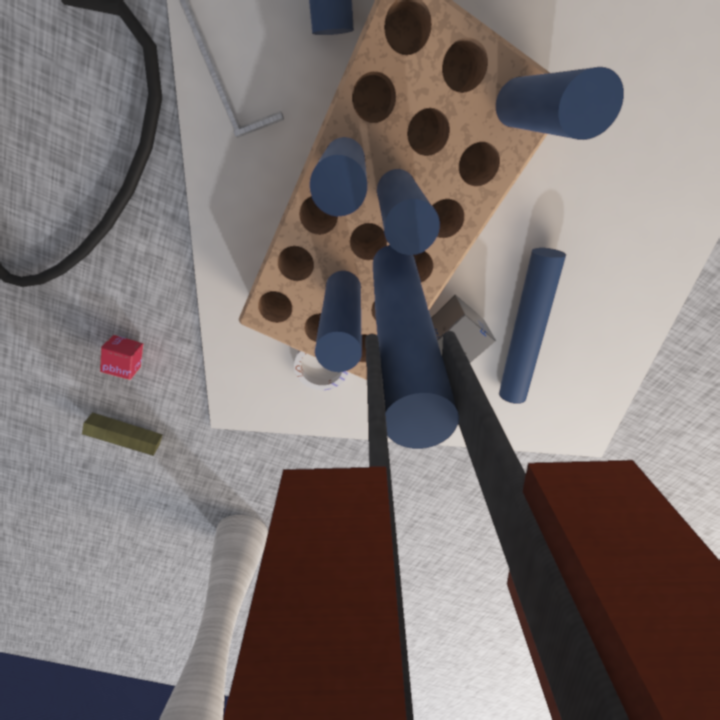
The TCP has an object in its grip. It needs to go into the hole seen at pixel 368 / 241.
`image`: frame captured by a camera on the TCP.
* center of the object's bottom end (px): [393, 264]
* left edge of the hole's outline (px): [349, 244]
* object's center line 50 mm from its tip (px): [405, 333]
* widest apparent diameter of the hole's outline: 38 px
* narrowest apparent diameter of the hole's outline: 37 px
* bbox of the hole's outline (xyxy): [349, 222, 387, 260]
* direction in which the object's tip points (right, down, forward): [0.00, -0.57, 0.82]
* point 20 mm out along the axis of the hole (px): [369, 256]
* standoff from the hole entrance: 28 mm
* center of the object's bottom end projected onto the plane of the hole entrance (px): [389, 243]
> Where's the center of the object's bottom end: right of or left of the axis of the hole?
right
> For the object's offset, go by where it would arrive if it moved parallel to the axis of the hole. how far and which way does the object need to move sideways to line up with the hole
9 mm left
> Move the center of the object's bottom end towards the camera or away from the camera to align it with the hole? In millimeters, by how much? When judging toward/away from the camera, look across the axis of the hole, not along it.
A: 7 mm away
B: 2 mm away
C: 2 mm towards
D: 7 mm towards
C
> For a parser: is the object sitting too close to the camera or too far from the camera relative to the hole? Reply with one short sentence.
It is too far from the camera.
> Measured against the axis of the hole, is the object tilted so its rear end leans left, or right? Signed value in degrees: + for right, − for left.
-0.5
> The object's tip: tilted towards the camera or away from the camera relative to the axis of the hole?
towards
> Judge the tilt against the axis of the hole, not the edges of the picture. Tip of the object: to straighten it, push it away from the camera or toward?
Away
